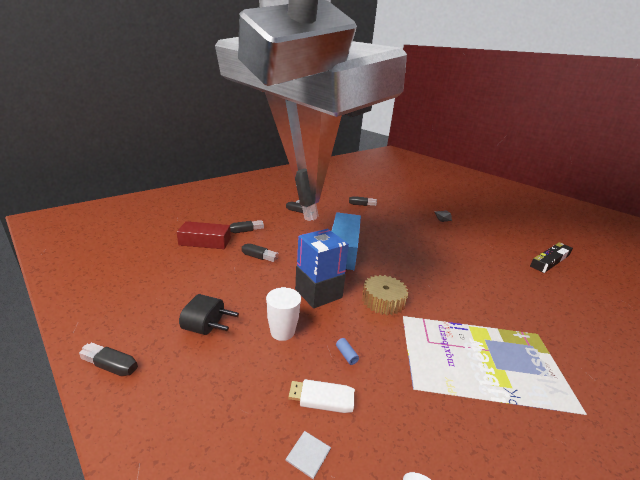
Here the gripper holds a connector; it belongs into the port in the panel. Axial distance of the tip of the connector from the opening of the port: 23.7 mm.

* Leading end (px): (311, 217)
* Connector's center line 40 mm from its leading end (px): (303, 177)
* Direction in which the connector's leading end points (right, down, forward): [0.16, 0.85, 0.50]
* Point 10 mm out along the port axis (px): (322, 228)
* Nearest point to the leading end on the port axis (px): (323, 215)
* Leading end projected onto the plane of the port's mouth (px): (310, 240)
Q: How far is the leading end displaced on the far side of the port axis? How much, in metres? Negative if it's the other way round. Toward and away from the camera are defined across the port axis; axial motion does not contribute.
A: -0.008
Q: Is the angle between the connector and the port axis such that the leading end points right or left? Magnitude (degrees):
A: Right, 13 deg
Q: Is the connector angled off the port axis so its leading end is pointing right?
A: Yes
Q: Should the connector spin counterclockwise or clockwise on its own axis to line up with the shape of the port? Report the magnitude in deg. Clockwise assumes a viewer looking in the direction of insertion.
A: Can't tell exactly from this view: somewhere between 14 deg clockwise and 23 deg counterclockwise. I'd look again from closer, or from another side.
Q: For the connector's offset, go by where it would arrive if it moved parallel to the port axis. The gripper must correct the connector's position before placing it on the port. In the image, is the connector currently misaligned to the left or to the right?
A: To the left
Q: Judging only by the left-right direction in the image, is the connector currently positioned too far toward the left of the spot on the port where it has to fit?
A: Yes
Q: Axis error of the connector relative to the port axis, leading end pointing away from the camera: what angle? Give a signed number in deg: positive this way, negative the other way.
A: 2
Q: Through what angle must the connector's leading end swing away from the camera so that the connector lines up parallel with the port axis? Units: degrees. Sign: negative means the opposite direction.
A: -2
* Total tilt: 14 deg
